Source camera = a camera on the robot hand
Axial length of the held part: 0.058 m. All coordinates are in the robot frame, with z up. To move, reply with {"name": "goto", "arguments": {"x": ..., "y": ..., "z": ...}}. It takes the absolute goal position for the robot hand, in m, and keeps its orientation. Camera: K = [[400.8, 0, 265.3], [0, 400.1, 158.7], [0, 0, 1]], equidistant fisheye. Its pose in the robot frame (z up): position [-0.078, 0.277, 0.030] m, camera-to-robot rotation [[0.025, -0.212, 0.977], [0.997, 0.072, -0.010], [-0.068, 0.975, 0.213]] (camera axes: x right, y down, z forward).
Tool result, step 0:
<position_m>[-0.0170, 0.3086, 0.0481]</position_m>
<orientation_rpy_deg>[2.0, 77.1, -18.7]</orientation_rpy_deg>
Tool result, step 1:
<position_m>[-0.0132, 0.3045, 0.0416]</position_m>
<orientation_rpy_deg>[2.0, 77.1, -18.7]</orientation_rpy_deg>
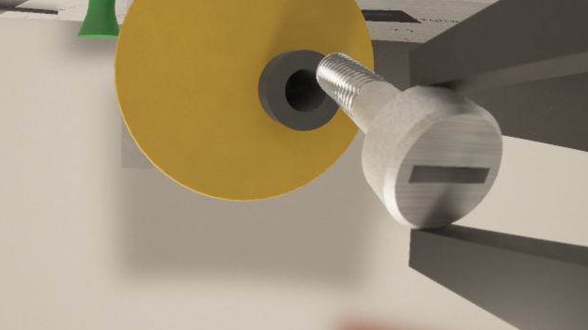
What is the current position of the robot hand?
[-0.0132, 0.3045, 0.0416]
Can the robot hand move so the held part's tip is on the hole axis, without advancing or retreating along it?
{"name": "goto", "arguments": {"x": -0.0147, "y": 0.2996, "z": 0.0476}}
